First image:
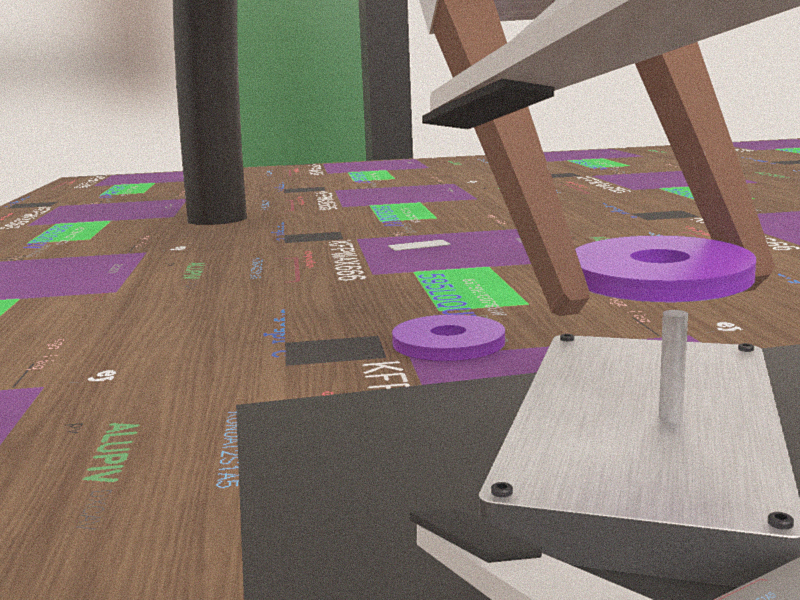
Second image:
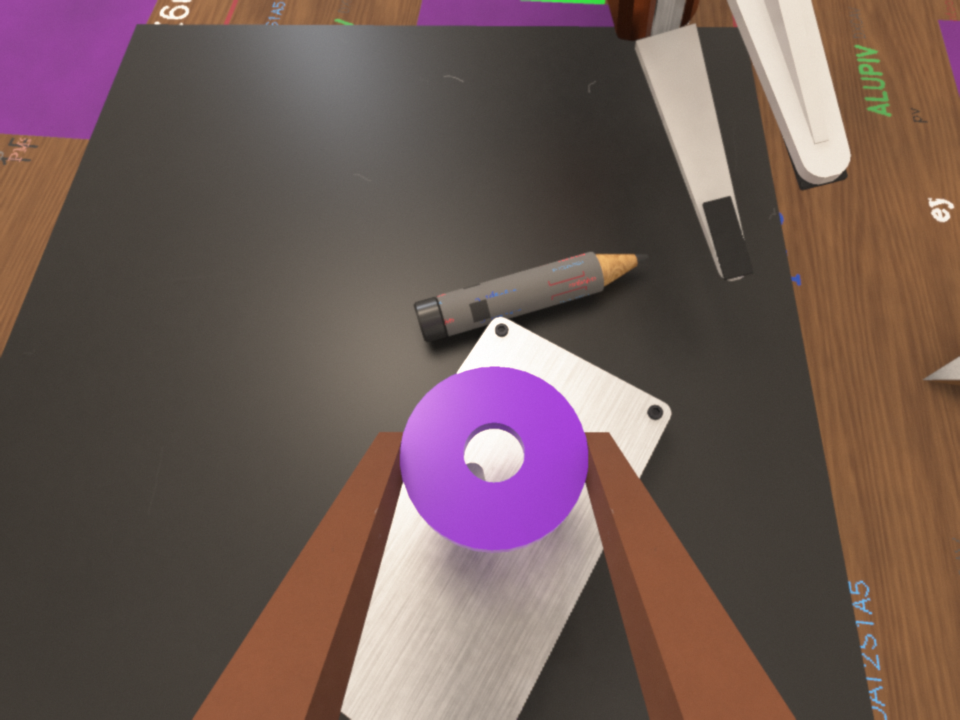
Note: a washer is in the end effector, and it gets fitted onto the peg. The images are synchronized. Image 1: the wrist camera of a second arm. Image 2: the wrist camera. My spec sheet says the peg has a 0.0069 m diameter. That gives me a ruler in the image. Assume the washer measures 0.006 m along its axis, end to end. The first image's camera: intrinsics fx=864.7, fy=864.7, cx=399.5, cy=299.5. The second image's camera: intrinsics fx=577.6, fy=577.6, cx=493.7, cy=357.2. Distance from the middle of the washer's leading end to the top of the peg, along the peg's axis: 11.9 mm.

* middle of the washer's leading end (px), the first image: (659, 276)
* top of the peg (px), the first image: (675, 313)
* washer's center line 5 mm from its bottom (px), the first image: (659, 258)
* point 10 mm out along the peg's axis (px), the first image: (676, 279)
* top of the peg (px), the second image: (472, 473)
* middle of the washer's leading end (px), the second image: (494, 457)
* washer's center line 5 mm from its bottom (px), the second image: (494, 452)
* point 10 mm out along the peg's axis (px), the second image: (470, 466)
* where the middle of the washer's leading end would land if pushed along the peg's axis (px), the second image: (495, 467)
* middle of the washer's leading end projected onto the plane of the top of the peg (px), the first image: (657, 317)
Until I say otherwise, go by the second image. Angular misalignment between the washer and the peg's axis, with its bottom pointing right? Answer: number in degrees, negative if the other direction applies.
-1
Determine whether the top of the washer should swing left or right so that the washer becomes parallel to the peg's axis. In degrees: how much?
left, 1 deg
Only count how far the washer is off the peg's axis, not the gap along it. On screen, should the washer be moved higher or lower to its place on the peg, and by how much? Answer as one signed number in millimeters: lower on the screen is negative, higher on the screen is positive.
-1.9 mm
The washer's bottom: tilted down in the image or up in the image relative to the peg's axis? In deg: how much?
down, 2 deg
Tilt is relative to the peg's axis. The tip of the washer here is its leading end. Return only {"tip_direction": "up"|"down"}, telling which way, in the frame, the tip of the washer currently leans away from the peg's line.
{"tip_direction": "down"}
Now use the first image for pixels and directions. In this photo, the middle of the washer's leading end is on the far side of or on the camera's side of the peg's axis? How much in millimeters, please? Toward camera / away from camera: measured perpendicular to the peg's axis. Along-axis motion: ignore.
camera's side, 5.0 mm
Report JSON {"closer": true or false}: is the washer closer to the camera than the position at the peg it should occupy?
{"closer": true}
